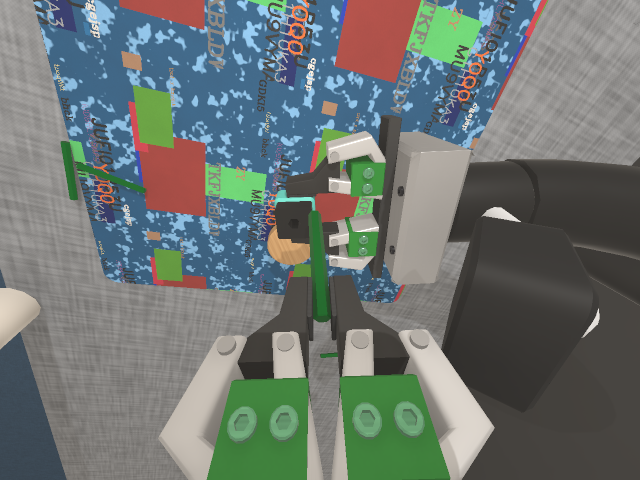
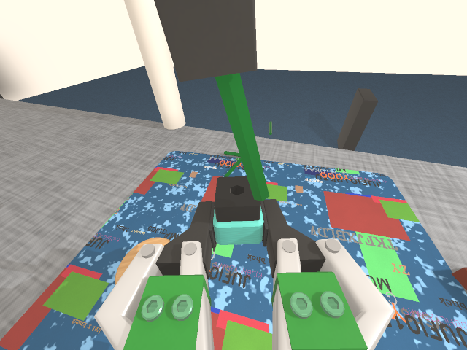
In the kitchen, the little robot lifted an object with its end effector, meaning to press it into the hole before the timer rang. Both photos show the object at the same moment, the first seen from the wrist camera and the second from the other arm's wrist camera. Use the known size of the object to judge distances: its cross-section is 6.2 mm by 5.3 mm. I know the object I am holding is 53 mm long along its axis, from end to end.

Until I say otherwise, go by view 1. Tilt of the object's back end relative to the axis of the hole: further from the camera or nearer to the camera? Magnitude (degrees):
14° further
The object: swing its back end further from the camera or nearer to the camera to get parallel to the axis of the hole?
Nearer
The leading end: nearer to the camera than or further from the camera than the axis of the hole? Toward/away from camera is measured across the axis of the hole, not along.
Nearer
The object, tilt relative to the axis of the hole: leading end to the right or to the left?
Left
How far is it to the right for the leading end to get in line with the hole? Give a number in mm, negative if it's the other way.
-10
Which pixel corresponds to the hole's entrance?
(294, 223)
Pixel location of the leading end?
(314, 214)
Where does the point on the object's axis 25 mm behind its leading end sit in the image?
(317, 253)
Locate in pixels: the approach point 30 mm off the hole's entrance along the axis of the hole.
(289, 258)
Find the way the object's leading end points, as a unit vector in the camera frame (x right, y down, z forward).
[-0.06, -0.69, 0.72]
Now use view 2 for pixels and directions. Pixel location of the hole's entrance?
(237, 190)
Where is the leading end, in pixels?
(261, 195)
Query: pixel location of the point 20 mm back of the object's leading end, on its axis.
(248, 147)
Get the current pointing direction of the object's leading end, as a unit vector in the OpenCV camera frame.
[0.29, 0.77, 0.57]
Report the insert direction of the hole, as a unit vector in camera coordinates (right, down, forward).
[0.04, 0.83, 0.56]
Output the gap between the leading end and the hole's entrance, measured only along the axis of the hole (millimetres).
7
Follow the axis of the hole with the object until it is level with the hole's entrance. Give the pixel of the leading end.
(260, 208)
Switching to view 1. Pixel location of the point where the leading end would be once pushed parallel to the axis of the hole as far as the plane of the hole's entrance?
(314, 208)
